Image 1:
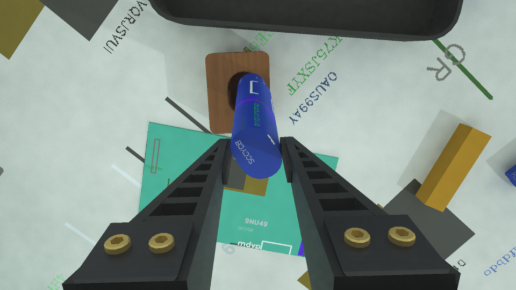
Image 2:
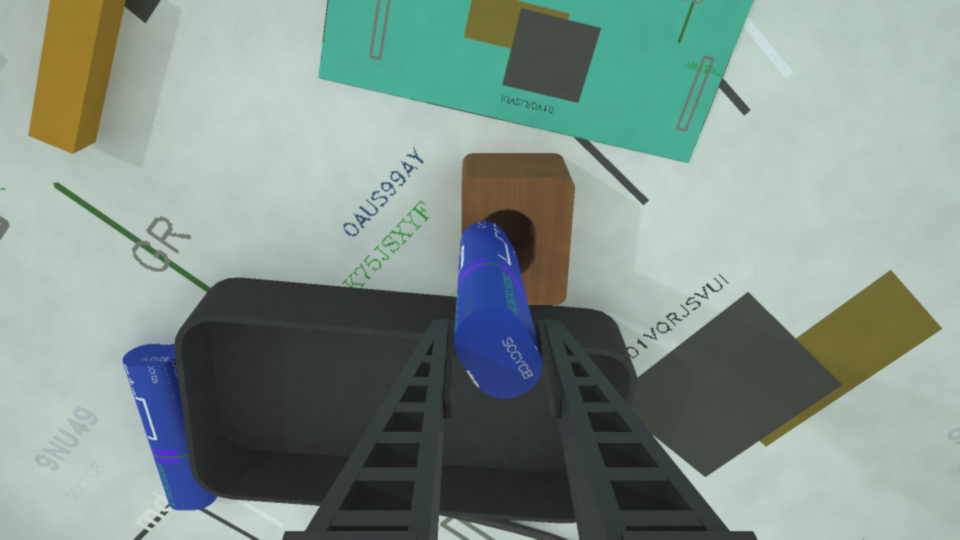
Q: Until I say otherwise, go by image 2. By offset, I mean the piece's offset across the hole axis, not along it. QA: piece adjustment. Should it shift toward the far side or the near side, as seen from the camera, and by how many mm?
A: Near side, 1 mm
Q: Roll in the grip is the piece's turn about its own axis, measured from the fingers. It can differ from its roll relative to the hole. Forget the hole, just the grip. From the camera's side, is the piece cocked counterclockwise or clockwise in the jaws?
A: counterclockwise
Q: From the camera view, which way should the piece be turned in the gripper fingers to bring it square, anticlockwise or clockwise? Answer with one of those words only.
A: clockwise
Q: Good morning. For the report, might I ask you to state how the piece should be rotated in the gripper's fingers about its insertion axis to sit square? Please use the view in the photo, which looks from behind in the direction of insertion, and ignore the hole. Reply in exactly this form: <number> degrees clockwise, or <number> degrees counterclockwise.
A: 29.9 degrees clockwise
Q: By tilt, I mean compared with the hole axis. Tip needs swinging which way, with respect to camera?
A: Toward the camera.
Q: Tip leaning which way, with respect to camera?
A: Away from the camera.
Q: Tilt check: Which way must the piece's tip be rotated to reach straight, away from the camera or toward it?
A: The tip must be rotated 9.7° toward the camera.
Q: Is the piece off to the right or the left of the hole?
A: It's off to the left.
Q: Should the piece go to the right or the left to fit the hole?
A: It should go to the right.
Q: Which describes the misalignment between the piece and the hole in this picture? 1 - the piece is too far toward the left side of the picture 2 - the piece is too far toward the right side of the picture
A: 1
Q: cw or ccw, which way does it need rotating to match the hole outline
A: cw
